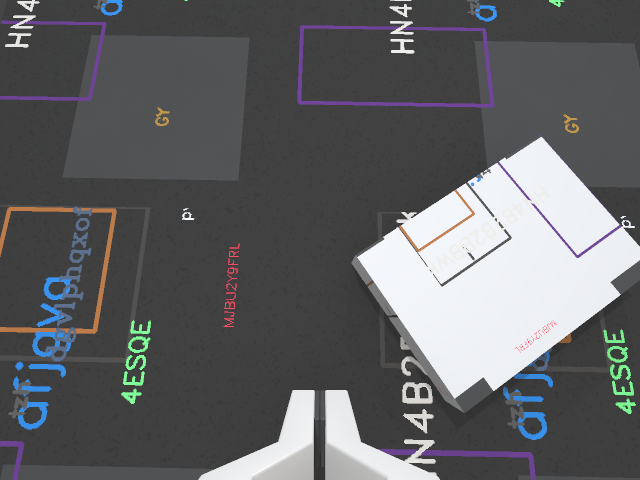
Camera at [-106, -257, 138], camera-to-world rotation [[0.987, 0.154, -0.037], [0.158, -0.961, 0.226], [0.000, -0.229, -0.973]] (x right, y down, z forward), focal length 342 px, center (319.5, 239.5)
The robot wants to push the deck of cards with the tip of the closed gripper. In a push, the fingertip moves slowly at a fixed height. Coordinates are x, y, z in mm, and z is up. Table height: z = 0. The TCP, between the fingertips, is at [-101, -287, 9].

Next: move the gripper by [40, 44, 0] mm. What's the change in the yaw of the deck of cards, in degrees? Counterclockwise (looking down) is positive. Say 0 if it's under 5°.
0

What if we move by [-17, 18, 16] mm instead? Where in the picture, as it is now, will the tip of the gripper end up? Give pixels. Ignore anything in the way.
[276, 353]

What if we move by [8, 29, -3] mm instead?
[353, 330]

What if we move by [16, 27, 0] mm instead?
[376, 341]

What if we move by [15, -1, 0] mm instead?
[363, 424]

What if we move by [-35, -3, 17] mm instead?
[204, 418]
